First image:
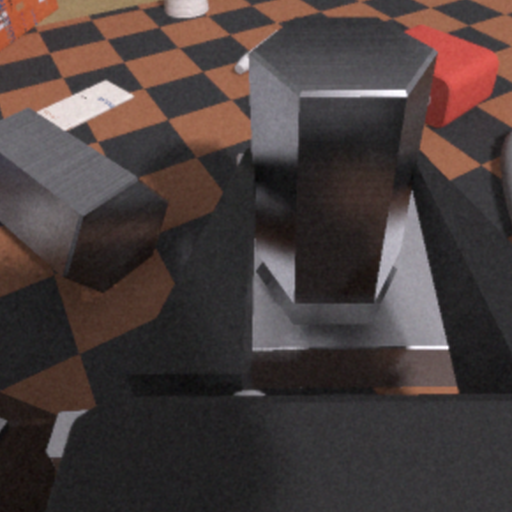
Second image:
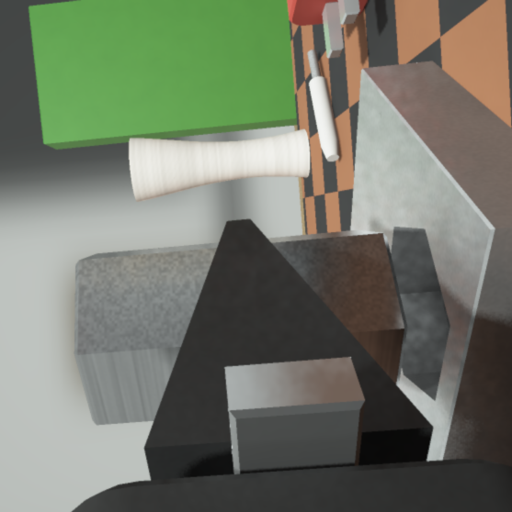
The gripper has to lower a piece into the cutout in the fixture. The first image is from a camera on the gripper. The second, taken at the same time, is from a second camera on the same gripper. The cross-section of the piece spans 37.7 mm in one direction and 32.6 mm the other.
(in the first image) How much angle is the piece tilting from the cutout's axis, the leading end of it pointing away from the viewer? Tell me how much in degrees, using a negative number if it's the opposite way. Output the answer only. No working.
0
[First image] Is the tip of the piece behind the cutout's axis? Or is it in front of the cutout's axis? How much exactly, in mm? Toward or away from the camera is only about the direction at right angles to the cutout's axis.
behind, 0.1 mm
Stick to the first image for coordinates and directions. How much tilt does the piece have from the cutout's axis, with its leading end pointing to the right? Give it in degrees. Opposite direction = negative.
0
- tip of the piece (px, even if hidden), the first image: (327, 252)
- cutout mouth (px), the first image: (326, 270)
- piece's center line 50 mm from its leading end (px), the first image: (340, 88)
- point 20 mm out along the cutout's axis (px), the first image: (330, 216)
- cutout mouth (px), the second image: (413, 308)
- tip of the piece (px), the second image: (378, 310)
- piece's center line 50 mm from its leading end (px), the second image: (136, 330)
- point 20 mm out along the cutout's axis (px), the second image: (314, 316)
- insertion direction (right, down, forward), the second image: [0.99, -0.09, -0.06]
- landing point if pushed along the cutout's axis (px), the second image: (413, 307)
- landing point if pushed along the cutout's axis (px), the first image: (326, 270)
